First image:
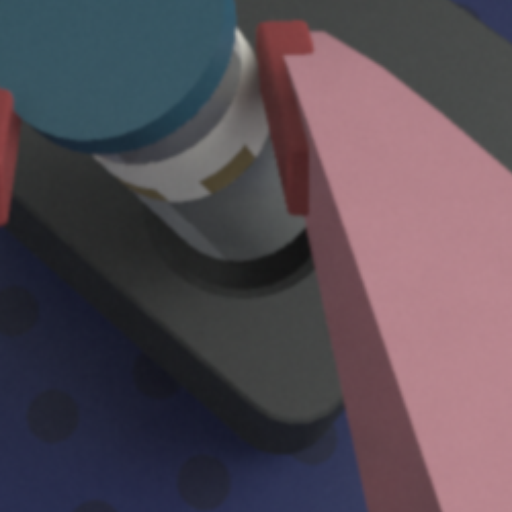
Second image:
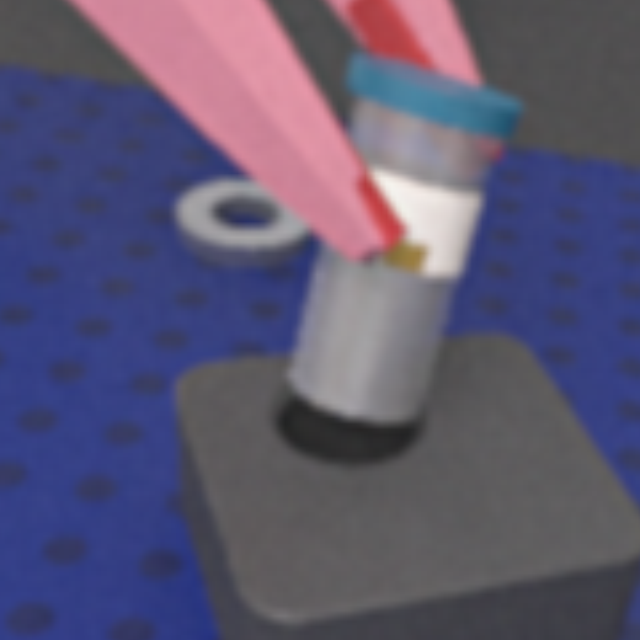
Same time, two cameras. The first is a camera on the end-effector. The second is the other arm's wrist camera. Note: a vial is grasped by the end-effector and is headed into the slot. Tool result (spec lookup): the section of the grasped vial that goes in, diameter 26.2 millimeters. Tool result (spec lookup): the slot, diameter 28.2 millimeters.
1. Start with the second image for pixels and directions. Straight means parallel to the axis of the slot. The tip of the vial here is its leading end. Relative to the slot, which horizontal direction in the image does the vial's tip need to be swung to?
Right
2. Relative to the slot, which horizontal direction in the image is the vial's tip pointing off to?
Left
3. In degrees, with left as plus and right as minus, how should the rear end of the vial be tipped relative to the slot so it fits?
+10°
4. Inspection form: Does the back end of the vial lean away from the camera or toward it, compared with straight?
The back end leans 16° away from the camera.
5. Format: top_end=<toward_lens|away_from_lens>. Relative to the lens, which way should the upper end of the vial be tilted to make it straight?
top_end=toward_lens
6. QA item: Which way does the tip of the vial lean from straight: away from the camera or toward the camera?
The tip leans 16° toward the camera.
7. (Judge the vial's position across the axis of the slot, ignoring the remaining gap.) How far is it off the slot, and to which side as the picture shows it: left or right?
1.0 mm to the right
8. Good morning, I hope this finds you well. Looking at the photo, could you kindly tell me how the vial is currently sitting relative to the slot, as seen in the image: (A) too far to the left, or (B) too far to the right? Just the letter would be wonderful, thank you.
B
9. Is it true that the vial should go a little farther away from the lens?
Yes
